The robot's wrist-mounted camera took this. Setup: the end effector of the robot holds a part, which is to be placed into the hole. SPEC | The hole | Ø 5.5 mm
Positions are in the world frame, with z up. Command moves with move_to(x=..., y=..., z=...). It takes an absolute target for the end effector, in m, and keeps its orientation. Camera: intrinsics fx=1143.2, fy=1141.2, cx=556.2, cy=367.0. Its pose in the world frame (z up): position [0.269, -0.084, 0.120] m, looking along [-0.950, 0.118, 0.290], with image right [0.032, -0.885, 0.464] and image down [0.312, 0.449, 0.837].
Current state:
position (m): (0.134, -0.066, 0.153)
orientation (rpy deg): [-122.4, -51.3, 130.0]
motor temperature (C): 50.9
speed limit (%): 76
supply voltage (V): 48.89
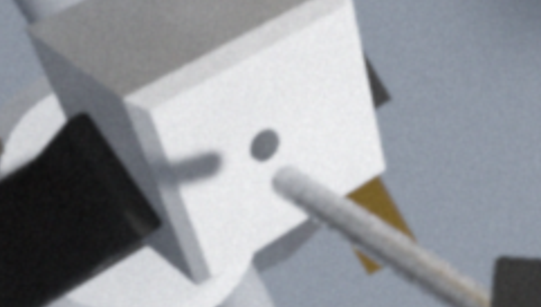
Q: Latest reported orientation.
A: [-122.4, -51.3, 130.0]

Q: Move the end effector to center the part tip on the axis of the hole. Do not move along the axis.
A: move_to(x=0.132, y=-0.068, z=0.153)
